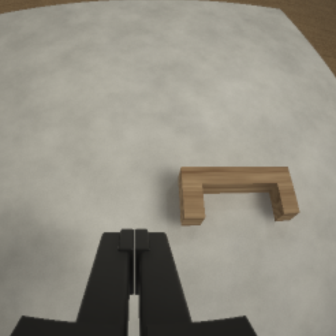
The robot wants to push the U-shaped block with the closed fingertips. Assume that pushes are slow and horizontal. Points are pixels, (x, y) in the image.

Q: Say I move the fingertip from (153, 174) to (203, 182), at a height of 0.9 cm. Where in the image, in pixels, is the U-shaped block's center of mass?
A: (238, 188)

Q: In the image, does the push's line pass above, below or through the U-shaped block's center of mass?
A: Through it

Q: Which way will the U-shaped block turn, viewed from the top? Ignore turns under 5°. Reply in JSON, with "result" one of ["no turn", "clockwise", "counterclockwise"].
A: {"result": "no turn"}
